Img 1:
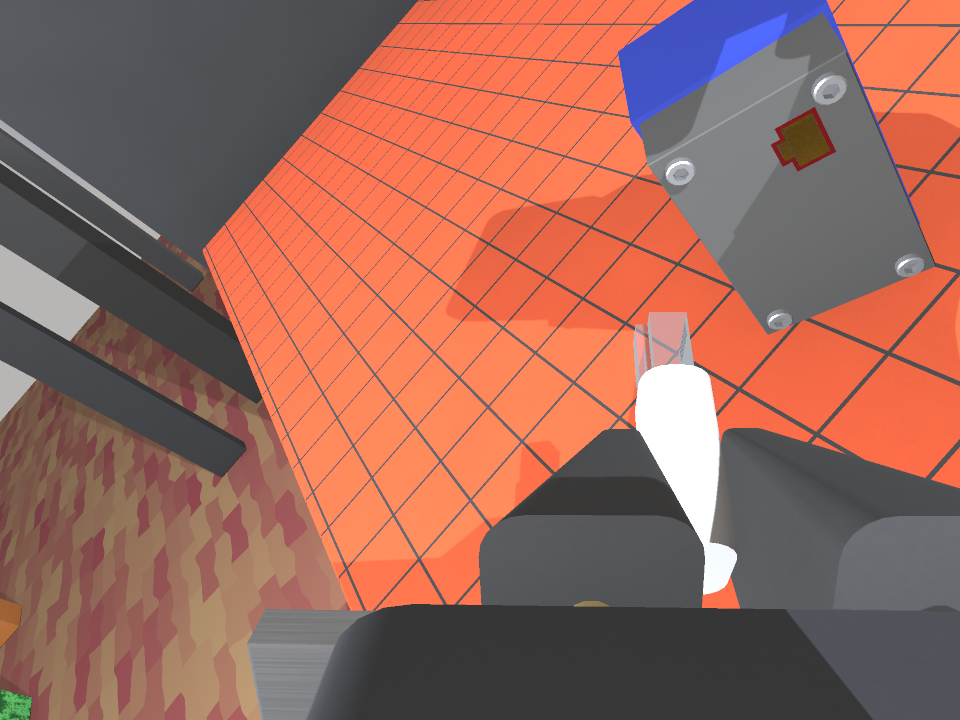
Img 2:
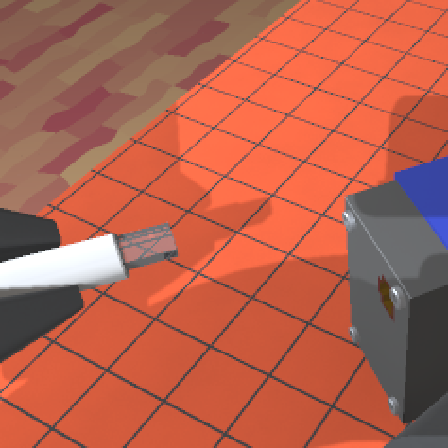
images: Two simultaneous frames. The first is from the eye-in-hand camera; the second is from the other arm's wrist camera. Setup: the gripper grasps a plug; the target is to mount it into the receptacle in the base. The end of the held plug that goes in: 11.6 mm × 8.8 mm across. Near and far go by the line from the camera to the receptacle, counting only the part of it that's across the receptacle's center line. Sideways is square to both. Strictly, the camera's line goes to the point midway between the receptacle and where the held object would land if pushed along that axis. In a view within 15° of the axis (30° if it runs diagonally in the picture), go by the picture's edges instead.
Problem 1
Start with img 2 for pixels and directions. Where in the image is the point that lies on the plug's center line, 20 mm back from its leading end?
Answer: (104, 260)

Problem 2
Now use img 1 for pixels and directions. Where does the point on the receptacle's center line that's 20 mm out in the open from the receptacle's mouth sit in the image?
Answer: (830, 193)

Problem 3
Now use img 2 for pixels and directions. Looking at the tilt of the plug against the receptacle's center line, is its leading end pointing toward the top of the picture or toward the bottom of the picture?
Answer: Down

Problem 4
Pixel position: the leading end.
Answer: (174, 242)

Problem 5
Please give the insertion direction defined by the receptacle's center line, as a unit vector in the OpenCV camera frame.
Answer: [0.90, -0.33, 0.28]

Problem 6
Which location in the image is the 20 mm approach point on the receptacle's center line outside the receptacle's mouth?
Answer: (326, 320)

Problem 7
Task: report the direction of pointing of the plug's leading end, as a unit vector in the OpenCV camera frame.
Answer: [0.92, -0.29, 0.28]

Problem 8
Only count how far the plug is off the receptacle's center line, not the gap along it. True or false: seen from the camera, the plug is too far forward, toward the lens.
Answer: False

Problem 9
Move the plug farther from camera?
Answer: No

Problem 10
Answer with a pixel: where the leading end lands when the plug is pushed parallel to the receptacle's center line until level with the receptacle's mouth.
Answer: (340, 189)

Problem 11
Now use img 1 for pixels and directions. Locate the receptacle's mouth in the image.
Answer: (805, 140)

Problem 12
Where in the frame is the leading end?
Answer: (664, 333)

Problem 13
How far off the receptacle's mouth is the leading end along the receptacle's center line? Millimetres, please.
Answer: 52.9 mm

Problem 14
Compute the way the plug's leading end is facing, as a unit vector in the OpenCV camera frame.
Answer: [0.09, -0.75, 0.66]

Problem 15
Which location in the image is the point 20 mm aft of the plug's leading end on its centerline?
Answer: (673, 418)

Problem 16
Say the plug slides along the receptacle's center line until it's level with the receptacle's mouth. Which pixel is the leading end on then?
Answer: (635, 170)

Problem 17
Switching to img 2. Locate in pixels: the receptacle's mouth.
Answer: (387, 298)

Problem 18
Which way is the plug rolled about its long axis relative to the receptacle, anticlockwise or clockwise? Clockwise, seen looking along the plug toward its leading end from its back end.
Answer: Clockwise

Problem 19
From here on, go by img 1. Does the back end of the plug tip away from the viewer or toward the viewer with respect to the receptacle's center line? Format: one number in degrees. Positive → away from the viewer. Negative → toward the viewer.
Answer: -1
